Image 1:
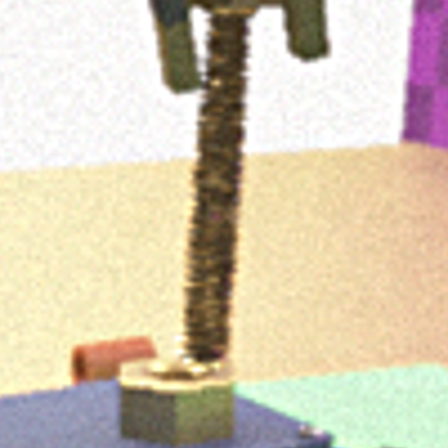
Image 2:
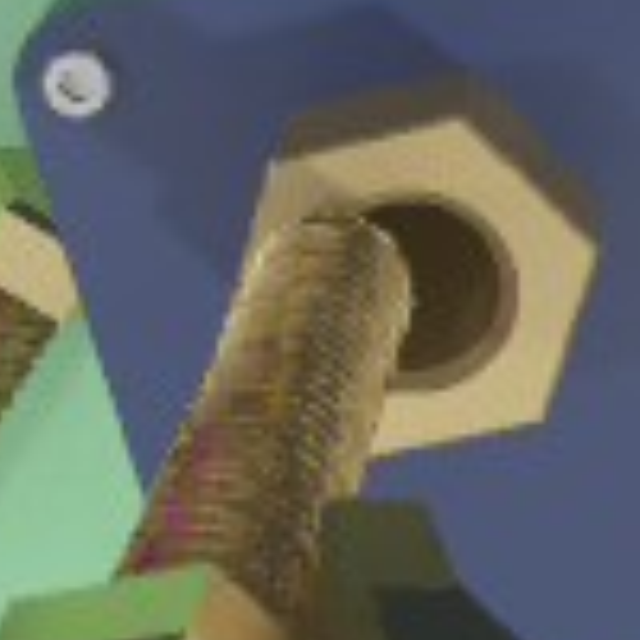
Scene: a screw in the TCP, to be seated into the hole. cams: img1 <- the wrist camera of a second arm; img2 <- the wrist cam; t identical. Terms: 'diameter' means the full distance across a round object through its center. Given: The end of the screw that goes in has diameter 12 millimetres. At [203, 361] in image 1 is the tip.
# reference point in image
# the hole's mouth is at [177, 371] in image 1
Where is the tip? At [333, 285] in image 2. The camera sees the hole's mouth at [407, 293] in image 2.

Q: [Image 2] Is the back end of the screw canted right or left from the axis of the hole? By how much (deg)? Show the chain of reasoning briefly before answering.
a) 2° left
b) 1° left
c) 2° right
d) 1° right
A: Tip at [333, 285]
50 mm back along its center line: [218, 595]
If it were straight, that would be at [255, 596]
The difference has a component of 37.0 px left
At about 17.86 px/mm, that's 37.0 / 17.86 = 2.1 mm
Its back end leans asin(2.1 / 50) = 2° that way, so its tip points right
=> a
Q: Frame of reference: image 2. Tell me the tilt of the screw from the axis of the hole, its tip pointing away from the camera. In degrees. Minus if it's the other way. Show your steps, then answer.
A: If it were straight, the screw would be seen about 21° from end-on
It's seen about 22° from end-on
Its back end leans 22 - 21 = 1° away from the camera, so its tip points toward the camera
=> -1
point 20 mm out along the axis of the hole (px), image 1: [180, 273]
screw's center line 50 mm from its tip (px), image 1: [222, 103]
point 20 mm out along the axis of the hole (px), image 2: [388, 399]
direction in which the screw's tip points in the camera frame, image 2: [0.24, -0.36, 0.90]
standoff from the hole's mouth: 1.9 mm
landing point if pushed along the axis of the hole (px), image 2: [336, 276]
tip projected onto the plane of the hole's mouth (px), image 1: [203, 370]
